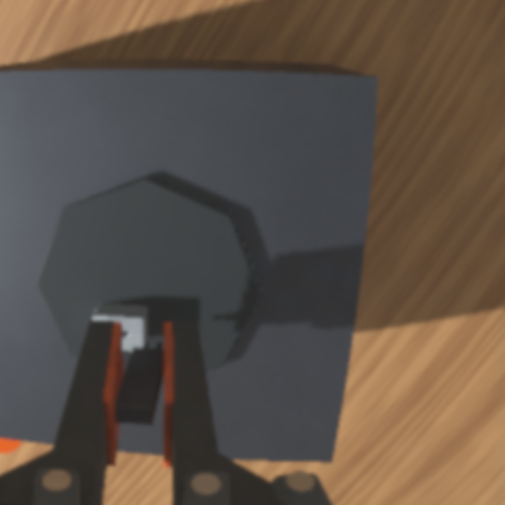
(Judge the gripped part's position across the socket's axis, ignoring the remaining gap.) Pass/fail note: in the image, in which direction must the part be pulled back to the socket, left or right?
Left
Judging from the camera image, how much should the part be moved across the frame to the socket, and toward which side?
9 mm toward the left
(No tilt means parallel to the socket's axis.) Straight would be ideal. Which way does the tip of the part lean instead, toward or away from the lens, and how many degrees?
Away from the lens, 2°
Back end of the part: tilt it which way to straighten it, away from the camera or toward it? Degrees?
Away from the camera, 2°
